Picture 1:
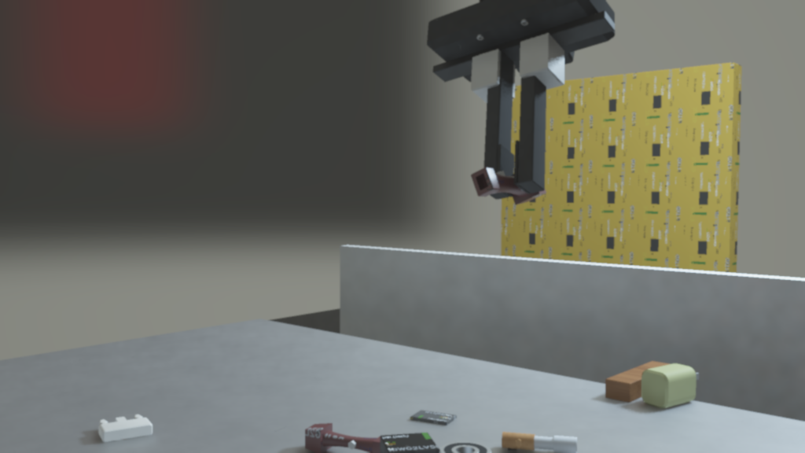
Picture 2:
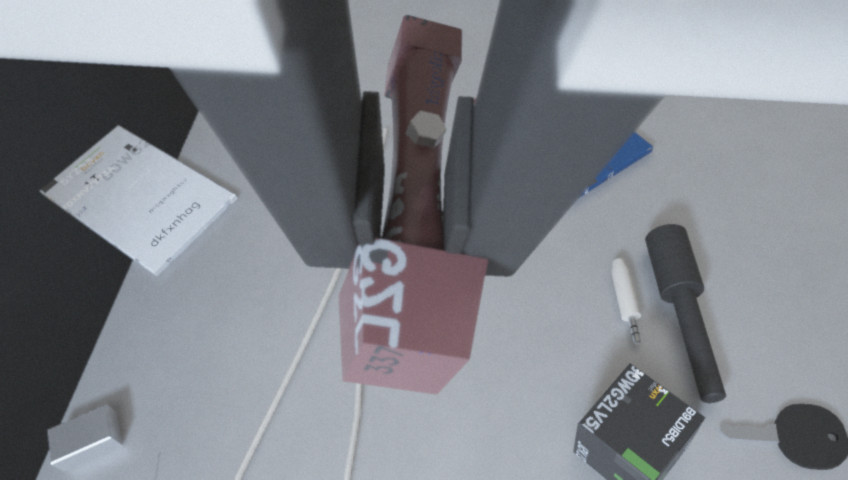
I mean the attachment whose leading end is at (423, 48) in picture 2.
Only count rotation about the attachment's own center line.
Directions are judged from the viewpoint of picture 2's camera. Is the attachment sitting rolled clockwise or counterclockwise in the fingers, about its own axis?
clockwise
